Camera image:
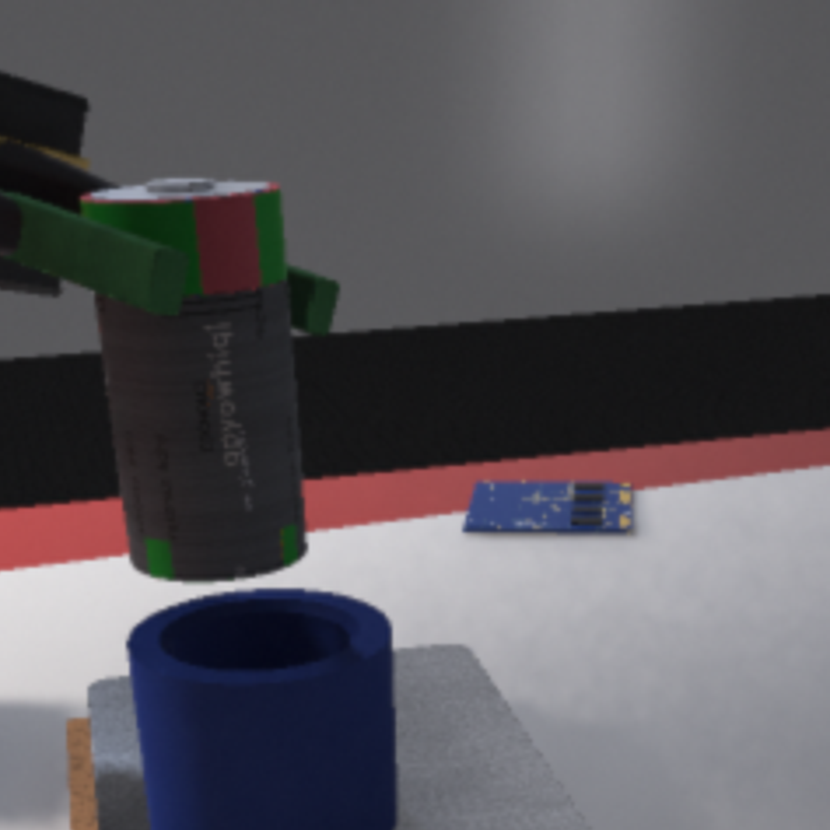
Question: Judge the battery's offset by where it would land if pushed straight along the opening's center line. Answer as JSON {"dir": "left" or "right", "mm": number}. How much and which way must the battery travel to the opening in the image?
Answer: {"dir": "right", "mm": 6}
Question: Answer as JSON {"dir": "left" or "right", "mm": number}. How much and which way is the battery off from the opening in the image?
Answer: {"dir": "left", "mm": 6}
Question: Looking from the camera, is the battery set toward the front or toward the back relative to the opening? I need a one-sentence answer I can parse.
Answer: It is set toward the back.
